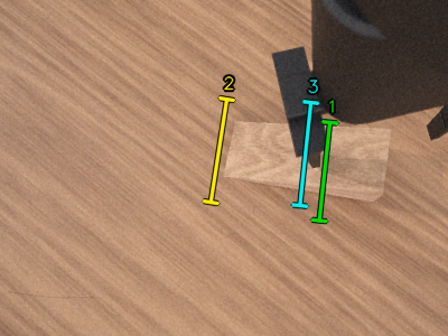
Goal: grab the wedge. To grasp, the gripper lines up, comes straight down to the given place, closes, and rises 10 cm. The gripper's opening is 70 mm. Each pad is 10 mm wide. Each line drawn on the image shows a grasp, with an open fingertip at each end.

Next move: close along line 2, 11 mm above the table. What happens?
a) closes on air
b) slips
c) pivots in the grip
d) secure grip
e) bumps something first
a
